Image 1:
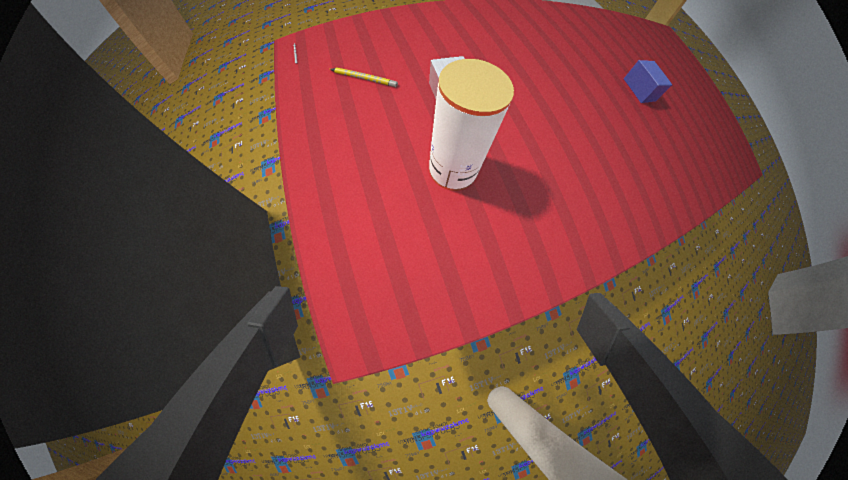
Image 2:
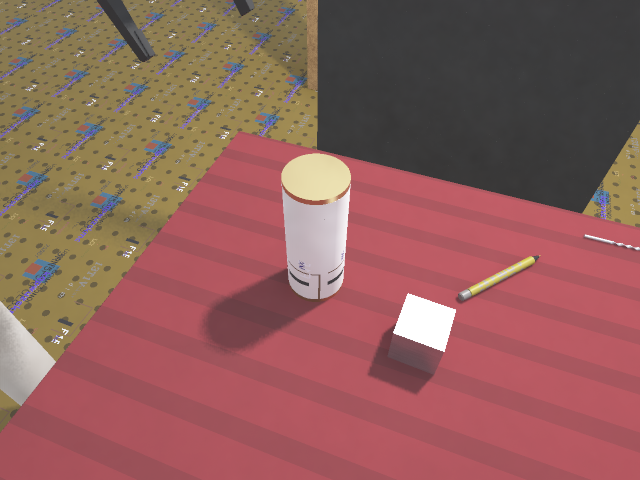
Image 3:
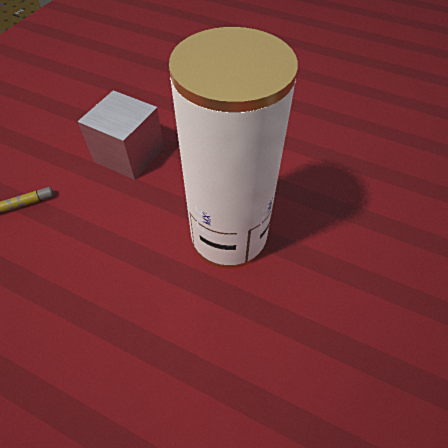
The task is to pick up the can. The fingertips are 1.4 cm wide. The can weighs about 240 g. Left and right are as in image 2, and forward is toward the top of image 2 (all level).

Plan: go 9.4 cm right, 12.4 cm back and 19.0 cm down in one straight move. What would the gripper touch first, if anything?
The can
